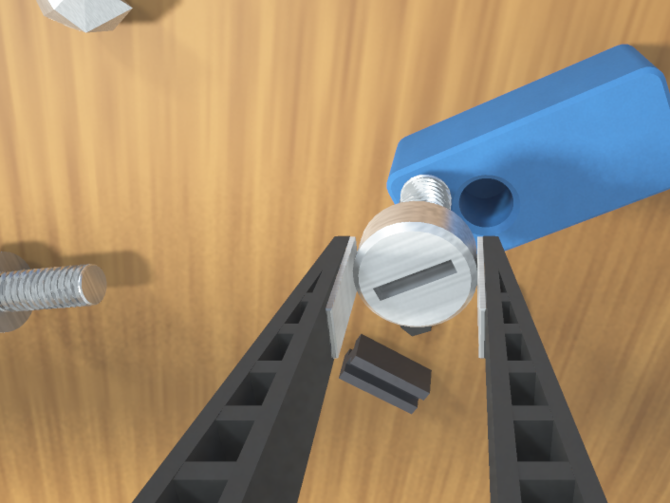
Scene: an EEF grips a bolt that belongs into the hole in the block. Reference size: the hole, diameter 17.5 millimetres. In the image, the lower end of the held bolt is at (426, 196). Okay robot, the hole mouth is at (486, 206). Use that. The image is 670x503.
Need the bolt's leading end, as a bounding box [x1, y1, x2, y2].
[402, 175, 449, 217]

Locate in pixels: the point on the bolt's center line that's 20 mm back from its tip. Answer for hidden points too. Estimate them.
(422, 227)

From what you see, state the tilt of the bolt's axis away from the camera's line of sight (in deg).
26

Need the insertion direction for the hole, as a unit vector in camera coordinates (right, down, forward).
[0.00, -0.47, 0.88]

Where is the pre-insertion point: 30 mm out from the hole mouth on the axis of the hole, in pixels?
(489, 254)

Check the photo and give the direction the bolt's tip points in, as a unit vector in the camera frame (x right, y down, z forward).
[0.00, -0.47, 0.88]

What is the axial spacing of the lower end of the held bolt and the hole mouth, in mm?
3.1

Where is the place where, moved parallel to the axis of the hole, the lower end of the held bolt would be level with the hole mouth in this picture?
(426, 192)

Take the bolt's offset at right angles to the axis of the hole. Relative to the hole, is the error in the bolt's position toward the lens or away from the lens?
Toward the lens
